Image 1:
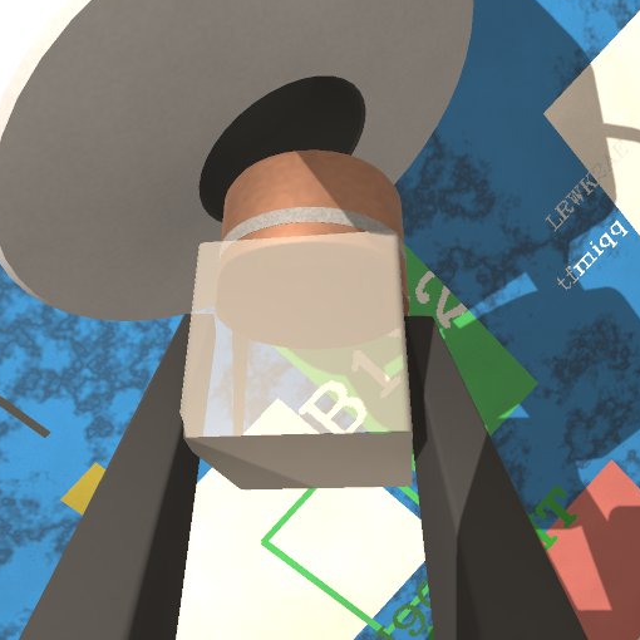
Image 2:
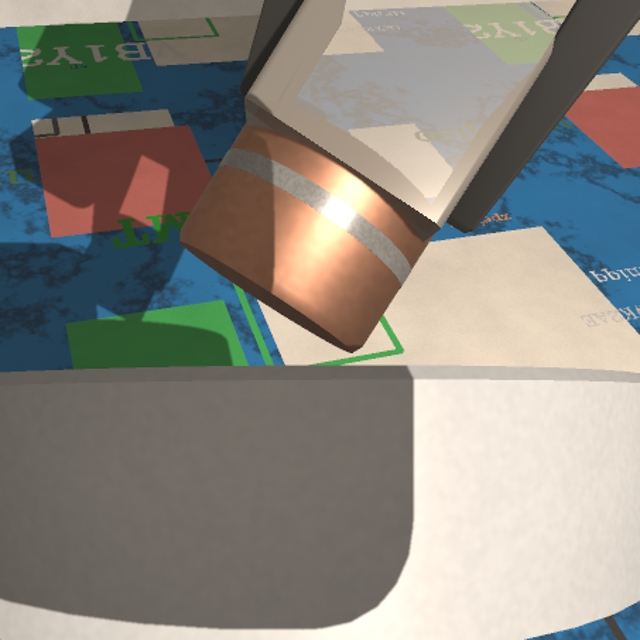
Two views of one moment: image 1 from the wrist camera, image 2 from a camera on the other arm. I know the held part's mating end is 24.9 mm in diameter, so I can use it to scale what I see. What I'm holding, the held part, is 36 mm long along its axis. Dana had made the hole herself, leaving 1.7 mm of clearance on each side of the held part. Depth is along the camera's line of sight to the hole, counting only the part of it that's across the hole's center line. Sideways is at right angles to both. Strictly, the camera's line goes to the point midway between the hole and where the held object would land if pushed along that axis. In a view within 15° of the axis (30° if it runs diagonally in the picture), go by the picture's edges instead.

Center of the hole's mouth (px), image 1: [286, 157]
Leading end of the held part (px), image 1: [313, 203]
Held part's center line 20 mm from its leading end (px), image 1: [311, 333]
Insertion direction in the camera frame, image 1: [-0.54, -0.73, 0.42]
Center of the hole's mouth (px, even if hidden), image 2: [255, 385]
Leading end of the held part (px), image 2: [267, 299]
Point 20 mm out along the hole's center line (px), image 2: [253, 217]
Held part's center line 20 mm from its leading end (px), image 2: [359, 151]
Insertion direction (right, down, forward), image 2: [0.01, 1.00, 0.01]
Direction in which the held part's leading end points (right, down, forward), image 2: [-0.53, 0.84, 0.06]
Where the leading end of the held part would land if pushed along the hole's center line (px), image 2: [268, 385]
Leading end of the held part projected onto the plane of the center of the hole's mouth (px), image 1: [276, 157]
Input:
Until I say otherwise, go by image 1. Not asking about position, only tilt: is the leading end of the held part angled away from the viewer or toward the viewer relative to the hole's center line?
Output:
Away
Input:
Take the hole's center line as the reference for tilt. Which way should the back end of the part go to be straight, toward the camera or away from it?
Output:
Away from the camera, by 13°.
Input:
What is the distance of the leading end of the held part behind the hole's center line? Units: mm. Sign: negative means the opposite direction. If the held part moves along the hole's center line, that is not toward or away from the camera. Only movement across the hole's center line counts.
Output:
-2
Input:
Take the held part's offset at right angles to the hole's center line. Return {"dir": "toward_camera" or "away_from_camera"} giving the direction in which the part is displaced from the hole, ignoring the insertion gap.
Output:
{"dir": "toward_camera"}
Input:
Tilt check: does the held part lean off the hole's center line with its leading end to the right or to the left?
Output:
Right
